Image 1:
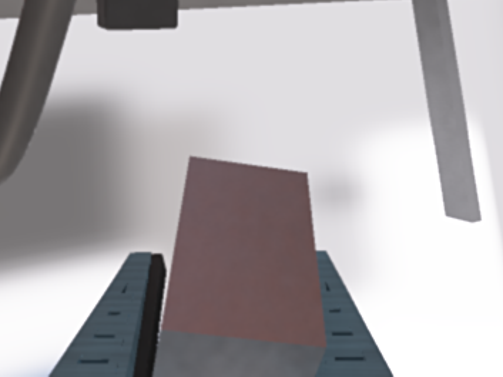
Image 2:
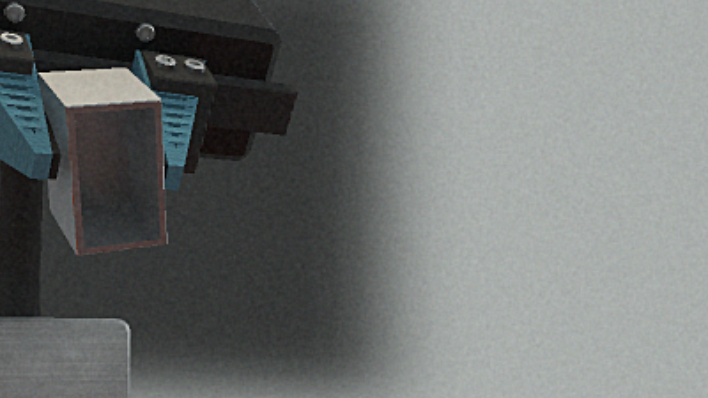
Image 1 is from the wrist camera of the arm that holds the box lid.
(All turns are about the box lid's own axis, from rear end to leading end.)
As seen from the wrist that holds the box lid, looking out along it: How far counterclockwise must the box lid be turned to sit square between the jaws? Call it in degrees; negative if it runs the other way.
11
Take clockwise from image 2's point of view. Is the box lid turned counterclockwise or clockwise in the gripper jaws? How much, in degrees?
Counterclockwise, 11°
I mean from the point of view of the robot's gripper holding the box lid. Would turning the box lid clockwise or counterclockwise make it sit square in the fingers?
Counterclockwise
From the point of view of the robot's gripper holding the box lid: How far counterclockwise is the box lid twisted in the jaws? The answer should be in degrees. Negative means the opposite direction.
-11
